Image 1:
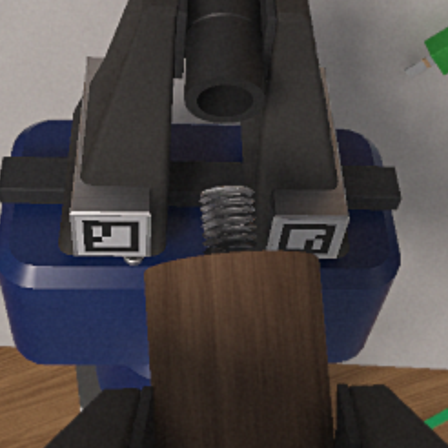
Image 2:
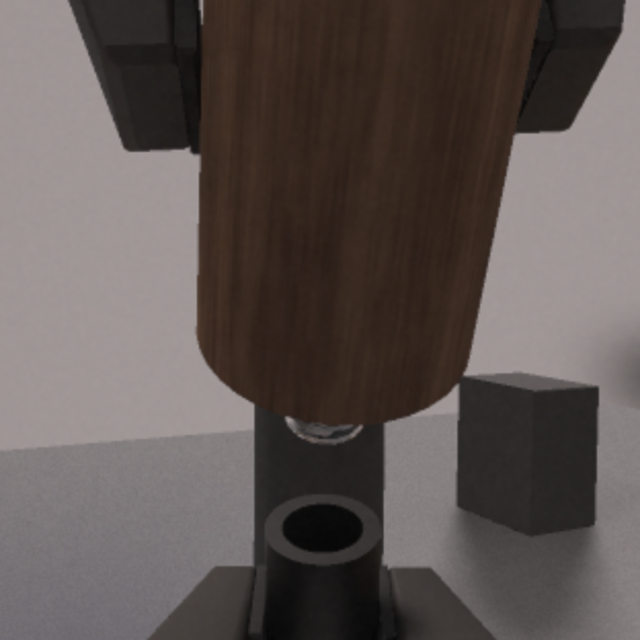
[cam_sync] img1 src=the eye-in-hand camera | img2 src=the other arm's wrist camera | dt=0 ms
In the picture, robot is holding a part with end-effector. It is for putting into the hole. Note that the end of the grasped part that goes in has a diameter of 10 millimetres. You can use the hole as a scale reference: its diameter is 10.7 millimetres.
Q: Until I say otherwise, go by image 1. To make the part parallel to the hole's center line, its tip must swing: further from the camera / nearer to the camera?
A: Further
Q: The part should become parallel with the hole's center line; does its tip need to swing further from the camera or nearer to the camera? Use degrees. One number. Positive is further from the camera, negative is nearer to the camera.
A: 15
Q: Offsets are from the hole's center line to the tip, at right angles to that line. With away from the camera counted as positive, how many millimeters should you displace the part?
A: -2.8 mm
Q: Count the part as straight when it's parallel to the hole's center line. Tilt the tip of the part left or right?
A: Right
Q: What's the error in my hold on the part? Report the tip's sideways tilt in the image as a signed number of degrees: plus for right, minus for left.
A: -3°
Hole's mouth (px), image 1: (224, 101)
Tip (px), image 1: (226, 191)
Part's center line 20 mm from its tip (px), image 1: (234, 303)
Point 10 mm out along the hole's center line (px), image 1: (226, 146)
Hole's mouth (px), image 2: (322, 527)
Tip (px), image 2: (324, 417)
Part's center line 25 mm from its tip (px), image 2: (343, 244)
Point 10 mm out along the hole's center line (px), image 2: (323, 461)
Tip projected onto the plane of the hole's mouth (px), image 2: (324, 540)
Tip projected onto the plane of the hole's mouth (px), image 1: (224, 109)
